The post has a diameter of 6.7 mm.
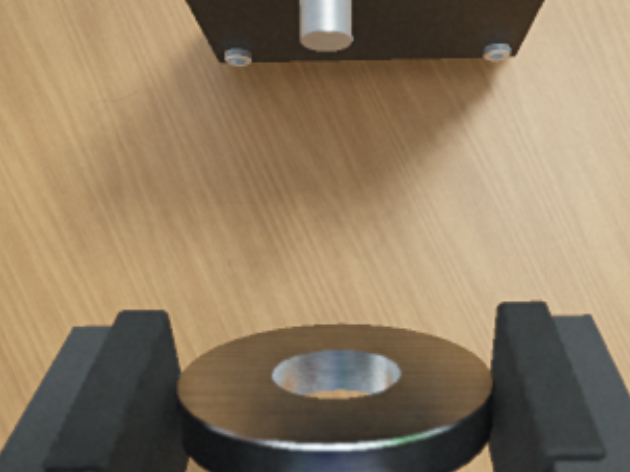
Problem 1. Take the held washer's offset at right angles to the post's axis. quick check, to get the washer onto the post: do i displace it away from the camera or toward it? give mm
toward the camera, 4.4 mm

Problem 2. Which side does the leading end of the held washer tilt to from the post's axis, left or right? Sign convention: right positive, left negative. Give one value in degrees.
0

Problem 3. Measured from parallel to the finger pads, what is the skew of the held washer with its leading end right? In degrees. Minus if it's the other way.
1

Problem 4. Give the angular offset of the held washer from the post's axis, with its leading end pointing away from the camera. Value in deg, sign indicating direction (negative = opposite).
-19

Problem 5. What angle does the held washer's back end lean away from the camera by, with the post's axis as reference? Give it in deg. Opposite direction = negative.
19
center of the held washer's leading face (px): [336, 372]
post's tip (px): [326, 40]
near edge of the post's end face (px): [326, 29]
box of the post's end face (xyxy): [300, 29, 351, 51]
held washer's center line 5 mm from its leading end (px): [337, 405]
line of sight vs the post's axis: 67°
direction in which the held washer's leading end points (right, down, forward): [0.00, -0.95, -0.31]
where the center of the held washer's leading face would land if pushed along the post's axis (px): [329, 54]
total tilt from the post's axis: 19°
